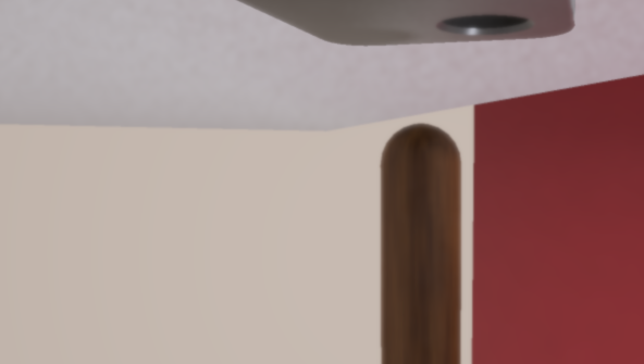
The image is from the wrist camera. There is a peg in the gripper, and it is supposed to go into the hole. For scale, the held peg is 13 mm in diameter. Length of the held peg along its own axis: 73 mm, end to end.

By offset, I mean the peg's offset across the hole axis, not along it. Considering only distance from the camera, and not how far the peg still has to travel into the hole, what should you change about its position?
Move it closer to the camera
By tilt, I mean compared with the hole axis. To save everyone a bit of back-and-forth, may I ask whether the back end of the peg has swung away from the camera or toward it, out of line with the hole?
Toward
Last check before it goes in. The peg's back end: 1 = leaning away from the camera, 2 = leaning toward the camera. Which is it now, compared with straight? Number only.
2
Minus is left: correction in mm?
10 mm
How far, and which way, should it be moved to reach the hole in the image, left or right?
10 mm right
